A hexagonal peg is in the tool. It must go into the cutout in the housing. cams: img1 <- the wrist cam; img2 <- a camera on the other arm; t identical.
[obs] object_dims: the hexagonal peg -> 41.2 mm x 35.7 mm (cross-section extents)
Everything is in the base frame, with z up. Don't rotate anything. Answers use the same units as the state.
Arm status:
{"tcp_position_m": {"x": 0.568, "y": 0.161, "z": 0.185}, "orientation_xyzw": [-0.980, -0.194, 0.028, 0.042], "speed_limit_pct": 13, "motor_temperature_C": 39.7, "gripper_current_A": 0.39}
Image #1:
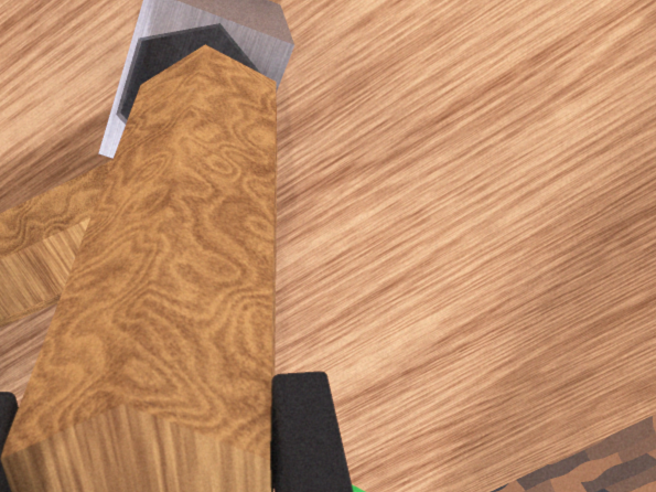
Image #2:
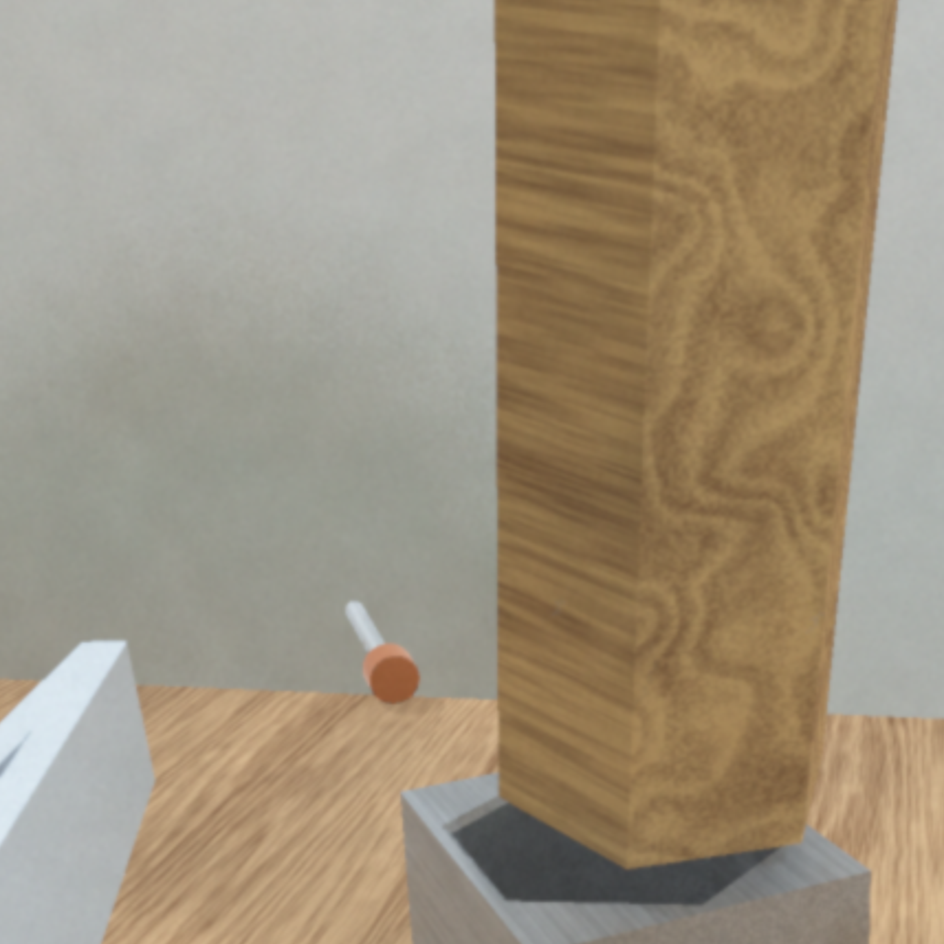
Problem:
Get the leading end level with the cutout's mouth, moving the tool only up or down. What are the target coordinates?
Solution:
{"x": 0.568, "y": 0.161, "z": 0.178}
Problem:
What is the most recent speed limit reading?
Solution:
13%
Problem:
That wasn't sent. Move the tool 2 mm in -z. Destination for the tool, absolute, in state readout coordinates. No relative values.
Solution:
{"x": 0.568, "y": 0.161, "z": 0.183}
